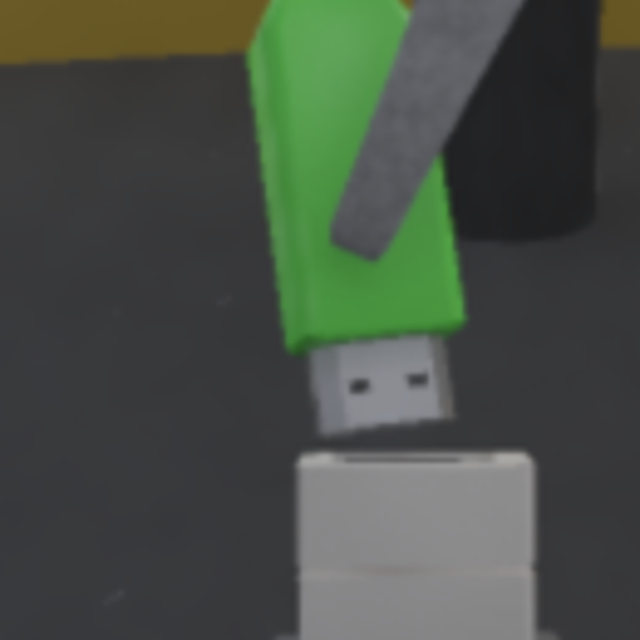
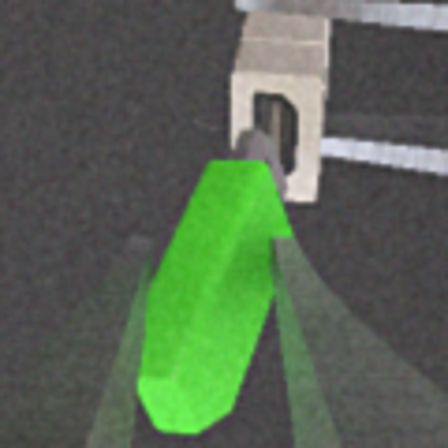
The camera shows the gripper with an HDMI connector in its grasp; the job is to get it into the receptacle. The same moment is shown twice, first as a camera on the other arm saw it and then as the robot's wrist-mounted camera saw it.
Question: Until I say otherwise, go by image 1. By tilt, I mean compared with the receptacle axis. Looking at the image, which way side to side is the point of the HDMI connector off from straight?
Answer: Right
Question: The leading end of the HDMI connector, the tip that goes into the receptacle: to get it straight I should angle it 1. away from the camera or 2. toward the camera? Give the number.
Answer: 1
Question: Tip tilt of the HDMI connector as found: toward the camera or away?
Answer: As found, the tip is tilted 10° toward the camera.
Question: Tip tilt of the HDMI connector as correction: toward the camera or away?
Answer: As correction, the tip should be tilted 10° away from the camera.
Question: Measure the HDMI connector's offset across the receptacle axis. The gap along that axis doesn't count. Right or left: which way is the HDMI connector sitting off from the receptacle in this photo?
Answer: left
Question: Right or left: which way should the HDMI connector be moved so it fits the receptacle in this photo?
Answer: right
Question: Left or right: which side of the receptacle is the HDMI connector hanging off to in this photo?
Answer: left
